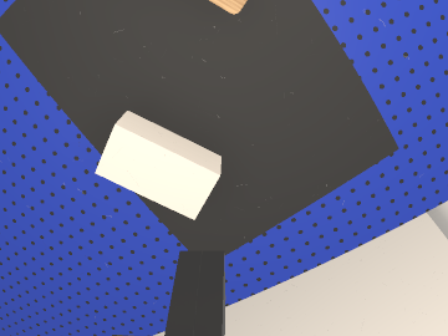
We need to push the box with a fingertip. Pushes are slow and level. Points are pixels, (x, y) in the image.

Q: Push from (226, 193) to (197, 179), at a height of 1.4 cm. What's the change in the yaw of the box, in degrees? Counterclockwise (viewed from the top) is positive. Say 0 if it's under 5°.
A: 0
